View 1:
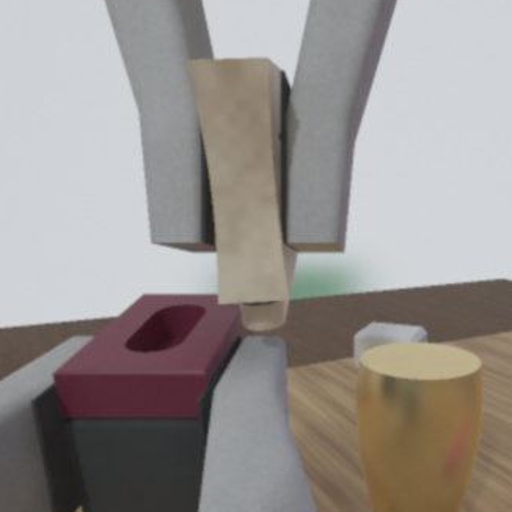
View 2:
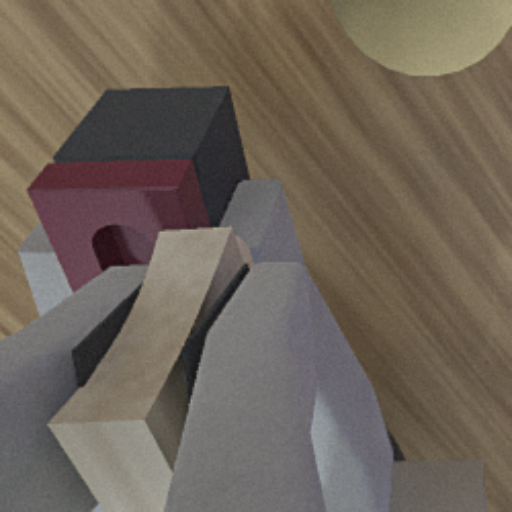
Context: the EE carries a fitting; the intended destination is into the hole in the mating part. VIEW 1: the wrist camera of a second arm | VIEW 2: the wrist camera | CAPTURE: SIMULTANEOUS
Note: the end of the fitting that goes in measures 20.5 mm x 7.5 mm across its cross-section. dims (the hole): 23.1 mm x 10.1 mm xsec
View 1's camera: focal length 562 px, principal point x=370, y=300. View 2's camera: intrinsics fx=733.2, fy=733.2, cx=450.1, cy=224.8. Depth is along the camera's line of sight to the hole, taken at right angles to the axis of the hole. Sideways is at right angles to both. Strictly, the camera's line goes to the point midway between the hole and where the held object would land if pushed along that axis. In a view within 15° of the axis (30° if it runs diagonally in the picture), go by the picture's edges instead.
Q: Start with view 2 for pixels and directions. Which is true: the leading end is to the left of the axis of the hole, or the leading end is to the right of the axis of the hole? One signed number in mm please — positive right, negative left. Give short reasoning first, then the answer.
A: Leading end at x=237, y=279, hole at x=134, y=278
Gap along the axis ≈ 2.4 mm
Pushed straight in, it lands at x=241, y=269
Its miss has a component of 94.9 px right
Scale that way ≈ 6.17 px/mm
Offset = 94.9 / 6.17 = 15.4 mm
Final answer: 15.4
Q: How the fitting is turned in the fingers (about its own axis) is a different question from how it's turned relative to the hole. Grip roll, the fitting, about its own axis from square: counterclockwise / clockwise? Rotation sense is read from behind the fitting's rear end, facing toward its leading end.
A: counterclockwise
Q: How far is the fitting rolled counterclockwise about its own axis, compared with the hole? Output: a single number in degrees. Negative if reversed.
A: 4
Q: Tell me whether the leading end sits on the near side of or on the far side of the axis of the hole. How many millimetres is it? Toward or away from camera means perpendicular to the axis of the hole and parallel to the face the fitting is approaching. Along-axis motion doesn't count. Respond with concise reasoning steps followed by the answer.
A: View 2: leading end at x=237, y=279, hole at x=134, y=278
View 1: leading end at x=268, y=311, hole at x=168, y=326
Let g be the gap along the axis, d the offset away from view 2's camera, and s the offset to the right in view 2
s ≈ 15.4 mm
In view 2 it looks -6.1 mm out along the axis: 0.72 g + 0.69 d - 0.05 s = -6.1
In view 1 it looks 0.3 mm out along the axis: 0.93 g - 0.23 d - 0.28 s = 0.3
Solving: g = 2.4 mm, d = -10.3 mm
Final answer: near side, 10.3 mm
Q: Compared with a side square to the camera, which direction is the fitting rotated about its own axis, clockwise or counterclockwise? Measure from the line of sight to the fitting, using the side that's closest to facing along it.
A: counterclockwise
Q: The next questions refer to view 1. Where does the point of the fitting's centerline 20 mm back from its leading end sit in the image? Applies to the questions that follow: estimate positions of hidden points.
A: x=257, y=203
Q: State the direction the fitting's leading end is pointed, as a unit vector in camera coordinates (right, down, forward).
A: [0.04, 0.95, 0.32]
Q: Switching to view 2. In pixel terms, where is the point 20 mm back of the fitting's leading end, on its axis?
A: x=201, y=369
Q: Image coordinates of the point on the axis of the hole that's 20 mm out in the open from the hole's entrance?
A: x=89, y=367
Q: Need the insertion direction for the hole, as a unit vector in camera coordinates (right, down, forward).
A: [-0.01, -0.61, 0.80]
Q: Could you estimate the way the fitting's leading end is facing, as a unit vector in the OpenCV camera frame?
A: [0.03, -0.59, 0.81]
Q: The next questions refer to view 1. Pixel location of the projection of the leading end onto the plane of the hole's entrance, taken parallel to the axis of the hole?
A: x=268, y=323
